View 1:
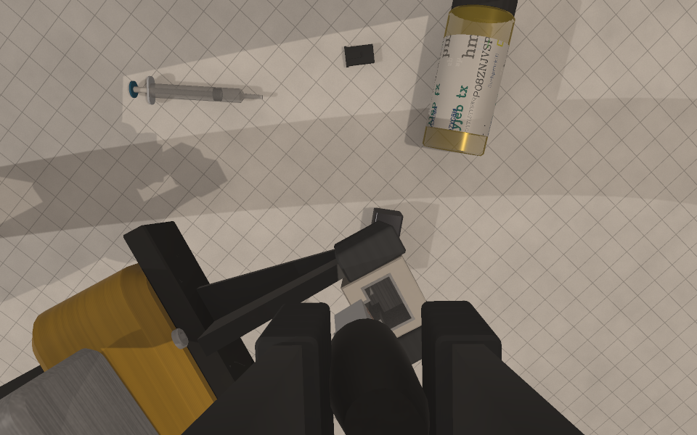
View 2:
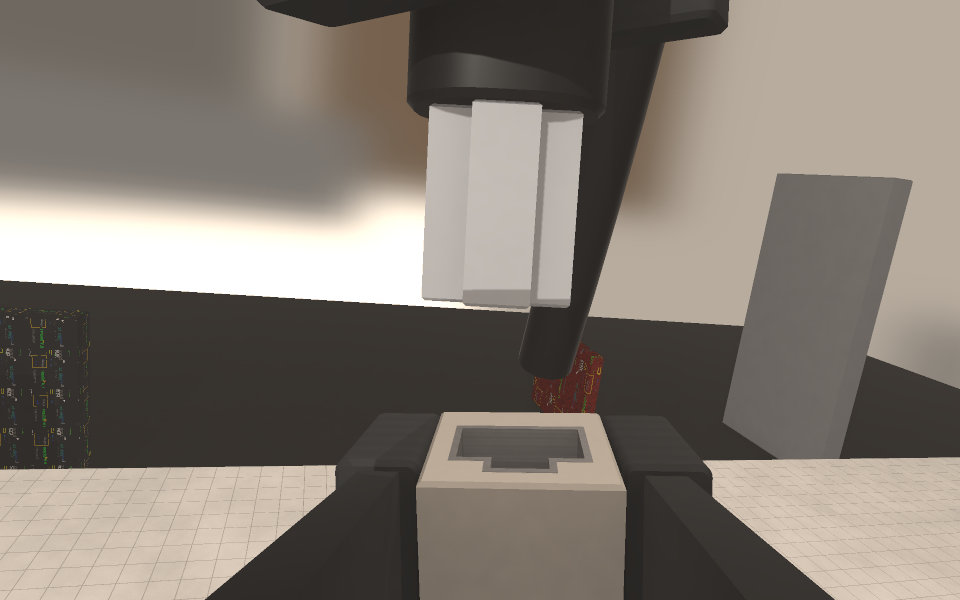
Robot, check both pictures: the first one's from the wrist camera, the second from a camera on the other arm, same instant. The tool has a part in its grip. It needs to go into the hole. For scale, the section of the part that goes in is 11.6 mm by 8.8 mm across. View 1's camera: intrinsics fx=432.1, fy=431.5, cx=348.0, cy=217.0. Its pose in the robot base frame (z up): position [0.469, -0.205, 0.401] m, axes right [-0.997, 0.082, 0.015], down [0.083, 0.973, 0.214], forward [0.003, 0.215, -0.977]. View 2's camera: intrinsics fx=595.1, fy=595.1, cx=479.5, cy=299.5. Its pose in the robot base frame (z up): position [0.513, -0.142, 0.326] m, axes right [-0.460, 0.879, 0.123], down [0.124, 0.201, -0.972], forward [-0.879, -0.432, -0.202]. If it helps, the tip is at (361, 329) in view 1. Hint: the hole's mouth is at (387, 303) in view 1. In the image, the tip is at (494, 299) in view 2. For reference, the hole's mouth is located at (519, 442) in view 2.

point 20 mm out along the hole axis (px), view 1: (393, 332)
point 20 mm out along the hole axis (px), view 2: (519, 237)
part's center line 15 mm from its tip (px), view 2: (505, 115)
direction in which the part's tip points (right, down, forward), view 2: [-0.05, 0.99, 0.11]
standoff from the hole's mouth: 15.3 mm
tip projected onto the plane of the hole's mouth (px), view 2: (496, 471)
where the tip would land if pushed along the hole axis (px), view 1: (362, 307)

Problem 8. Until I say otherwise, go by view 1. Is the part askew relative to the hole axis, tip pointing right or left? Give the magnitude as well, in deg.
5° left

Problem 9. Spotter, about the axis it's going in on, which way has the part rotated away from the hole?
Counterclockwise

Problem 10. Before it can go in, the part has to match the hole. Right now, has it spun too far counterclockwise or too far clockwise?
counterclockwise

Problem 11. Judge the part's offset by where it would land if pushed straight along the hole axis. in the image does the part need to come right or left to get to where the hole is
right

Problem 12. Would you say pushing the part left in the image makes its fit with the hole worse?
Yes

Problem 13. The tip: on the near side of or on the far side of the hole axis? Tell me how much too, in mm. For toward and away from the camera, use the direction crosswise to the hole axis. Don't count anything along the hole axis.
0.5 mm to the far side

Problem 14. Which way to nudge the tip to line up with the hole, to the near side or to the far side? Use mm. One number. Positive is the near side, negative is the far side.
0.5

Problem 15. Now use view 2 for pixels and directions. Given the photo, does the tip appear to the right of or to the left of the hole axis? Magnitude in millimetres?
2.2 mm left

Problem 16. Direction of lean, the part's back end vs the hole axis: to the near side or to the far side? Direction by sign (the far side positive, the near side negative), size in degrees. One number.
4

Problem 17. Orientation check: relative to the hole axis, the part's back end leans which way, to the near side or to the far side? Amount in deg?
4° to the far side
